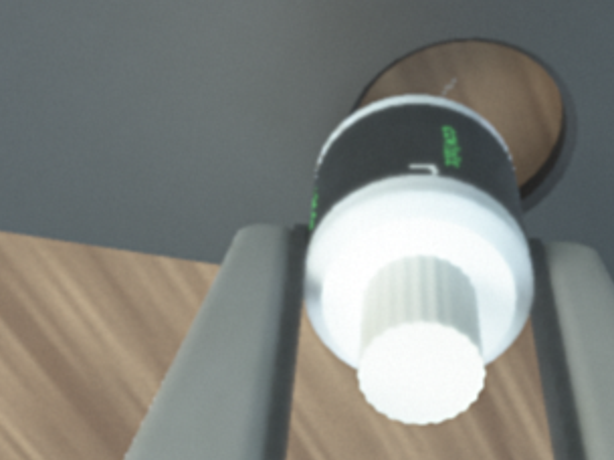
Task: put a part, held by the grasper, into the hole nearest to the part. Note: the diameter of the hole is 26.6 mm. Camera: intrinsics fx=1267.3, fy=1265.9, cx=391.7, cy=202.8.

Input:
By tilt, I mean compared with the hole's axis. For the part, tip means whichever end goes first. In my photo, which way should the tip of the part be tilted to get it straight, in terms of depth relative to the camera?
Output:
Toward the camera

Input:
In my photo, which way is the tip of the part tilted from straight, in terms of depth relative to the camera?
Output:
Away from the camera

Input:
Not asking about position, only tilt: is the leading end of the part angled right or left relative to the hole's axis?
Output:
right

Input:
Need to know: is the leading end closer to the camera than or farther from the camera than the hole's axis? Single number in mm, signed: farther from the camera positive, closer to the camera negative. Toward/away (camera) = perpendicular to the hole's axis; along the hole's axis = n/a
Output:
0.8

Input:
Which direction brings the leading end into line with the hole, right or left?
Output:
right

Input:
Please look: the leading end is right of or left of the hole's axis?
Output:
left
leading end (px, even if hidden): [414, 178]
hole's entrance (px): [461, 142]
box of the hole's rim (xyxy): [353, 46, 568, 228]
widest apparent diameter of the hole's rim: 218 px
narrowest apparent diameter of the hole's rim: 178 px
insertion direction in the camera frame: [-0.10, -0.59, 0.80]
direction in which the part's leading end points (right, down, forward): [0.00, -0.49, 0.87]
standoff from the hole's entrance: 4.0 mm
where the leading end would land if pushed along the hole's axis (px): [410, 159]
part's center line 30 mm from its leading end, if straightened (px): [449, 349]
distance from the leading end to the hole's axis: 6.5 mm
